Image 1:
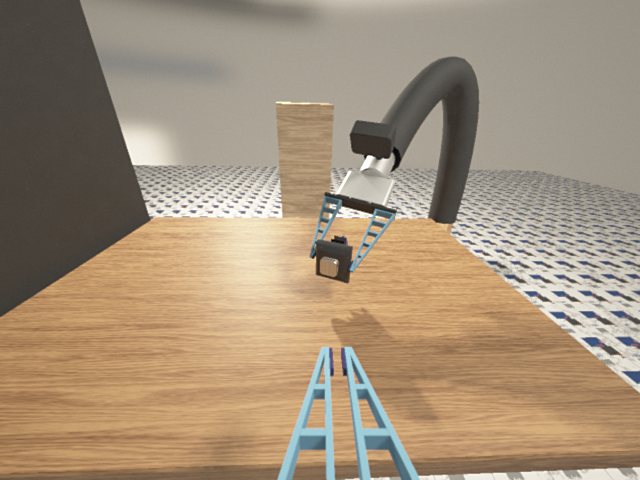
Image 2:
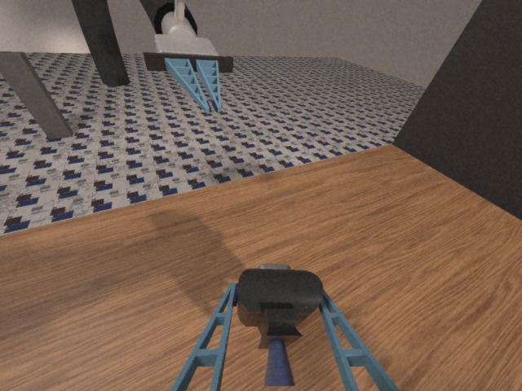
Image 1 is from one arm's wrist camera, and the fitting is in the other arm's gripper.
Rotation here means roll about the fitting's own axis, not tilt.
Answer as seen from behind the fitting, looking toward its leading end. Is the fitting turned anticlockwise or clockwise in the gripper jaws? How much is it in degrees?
clockwise, 6 degrees
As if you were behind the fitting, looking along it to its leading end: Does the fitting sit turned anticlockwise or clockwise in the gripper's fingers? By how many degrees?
clockwise, 6 degrees
